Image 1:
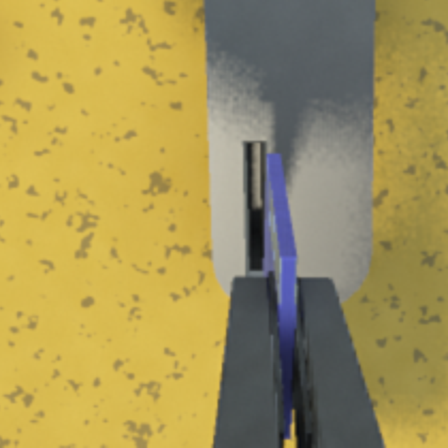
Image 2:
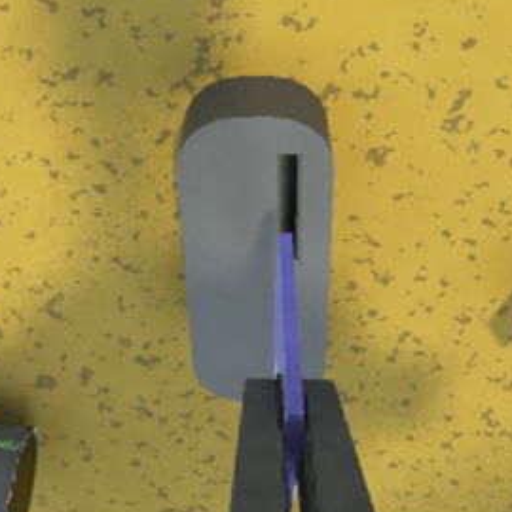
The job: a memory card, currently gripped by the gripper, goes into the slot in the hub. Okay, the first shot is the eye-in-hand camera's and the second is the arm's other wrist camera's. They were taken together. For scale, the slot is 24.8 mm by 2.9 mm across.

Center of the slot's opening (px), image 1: (256, 210)
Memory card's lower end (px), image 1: (271, 225)
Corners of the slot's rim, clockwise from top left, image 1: (246, 144), (263, 144), (265, 273), (249, 273)
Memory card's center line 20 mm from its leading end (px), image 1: (279, 295)
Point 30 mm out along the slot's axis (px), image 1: (268, 324)
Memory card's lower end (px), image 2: (281, 281)
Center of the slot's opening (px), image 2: (289, 212)
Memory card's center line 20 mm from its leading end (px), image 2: (286, 385)
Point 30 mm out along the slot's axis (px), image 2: (295, 341)
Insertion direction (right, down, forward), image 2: [0.02, -0.49, 0.87]
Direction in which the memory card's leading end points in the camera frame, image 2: [0.00, -0.56, 0.83]
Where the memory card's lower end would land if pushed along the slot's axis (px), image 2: (280, 231)
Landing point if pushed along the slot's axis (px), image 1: (265, 185)
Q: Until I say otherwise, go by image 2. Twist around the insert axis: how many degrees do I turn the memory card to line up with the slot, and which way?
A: 3°, counterclockwise
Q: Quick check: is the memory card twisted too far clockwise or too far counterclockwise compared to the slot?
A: clockwise
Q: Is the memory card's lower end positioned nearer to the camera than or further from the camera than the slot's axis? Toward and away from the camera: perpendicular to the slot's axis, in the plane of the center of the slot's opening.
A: Further
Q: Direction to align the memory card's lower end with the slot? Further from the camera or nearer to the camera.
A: Nearer
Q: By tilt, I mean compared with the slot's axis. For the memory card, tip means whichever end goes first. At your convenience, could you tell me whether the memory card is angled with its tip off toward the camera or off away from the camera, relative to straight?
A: Toward
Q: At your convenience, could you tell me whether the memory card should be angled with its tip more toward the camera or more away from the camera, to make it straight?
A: Away
